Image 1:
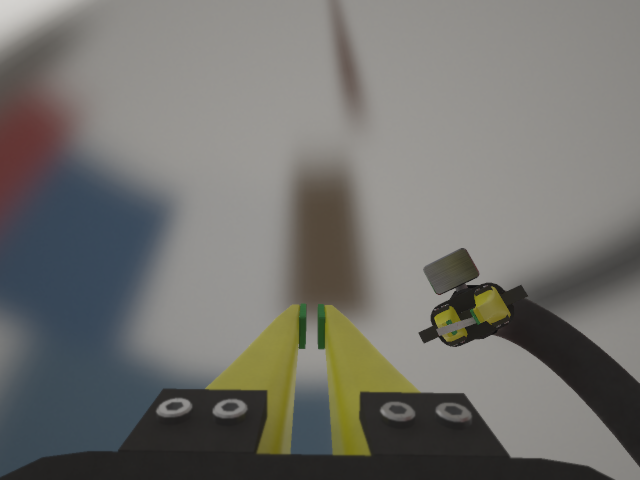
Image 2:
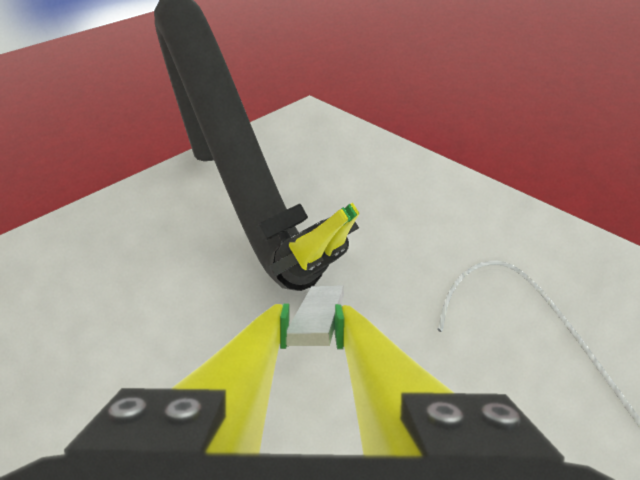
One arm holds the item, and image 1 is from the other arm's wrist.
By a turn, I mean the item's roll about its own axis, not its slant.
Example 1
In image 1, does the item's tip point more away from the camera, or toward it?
Toward
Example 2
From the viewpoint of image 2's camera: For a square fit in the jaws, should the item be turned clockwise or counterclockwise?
Clockwise
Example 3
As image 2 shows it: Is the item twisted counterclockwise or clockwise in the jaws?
Counterclockwise
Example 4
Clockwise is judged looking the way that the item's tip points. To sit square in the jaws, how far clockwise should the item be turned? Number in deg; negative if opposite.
6
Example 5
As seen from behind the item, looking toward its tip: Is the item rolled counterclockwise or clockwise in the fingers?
Counterclockwise
